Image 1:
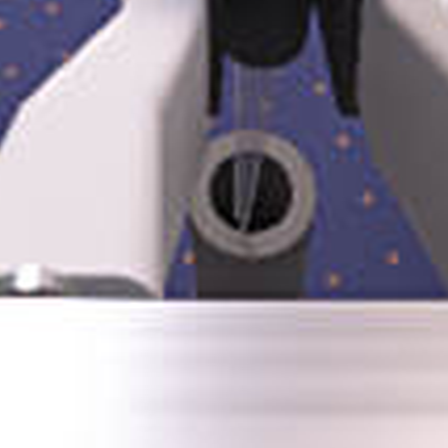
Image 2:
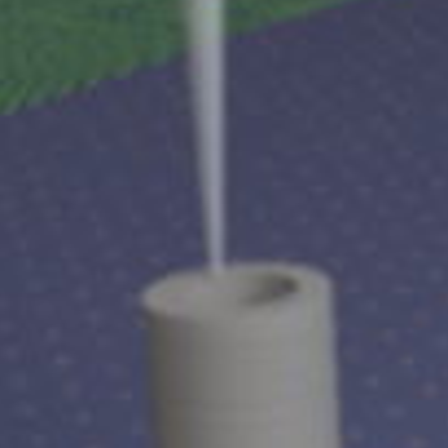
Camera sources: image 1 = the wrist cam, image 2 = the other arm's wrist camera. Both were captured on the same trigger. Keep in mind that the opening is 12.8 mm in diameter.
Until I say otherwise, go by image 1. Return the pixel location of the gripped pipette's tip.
(242, 228)
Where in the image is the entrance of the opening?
(250, 190)
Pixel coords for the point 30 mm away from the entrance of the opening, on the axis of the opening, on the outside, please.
(251, 102)
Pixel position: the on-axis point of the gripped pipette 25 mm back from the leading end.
(250, 144)
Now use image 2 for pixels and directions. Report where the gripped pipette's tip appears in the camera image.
(215, 275)
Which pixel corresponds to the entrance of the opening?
(236, 290)
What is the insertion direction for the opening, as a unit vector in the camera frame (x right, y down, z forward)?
[0.04, 0.99, 0.14]
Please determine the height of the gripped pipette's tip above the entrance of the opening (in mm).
0.2
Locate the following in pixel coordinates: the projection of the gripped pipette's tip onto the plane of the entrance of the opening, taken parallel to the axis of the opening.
(215, 277)
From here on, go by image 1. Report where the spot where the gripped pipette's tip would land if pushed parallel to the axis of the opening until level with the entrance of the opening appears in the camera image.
(242, 228)
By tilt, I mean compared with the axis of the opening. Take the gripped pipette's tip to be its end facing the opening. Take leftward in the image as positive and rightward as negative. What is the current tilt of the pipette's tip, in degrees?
2.5°
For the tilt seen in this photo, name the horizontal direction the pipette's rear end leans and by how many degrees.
Right, 2.5°
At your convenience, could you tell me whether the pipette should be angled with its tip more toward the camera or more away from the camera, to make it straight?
Away
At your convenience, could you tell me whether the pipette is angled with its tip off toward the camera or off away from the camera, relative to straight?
Toward
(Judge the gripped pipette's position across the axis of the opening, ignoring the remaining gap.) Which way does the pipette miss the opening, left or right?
left
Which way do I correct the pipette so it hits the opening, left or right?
right
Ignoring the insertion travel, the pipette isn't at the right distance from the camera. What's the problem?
It's too close to the camera.
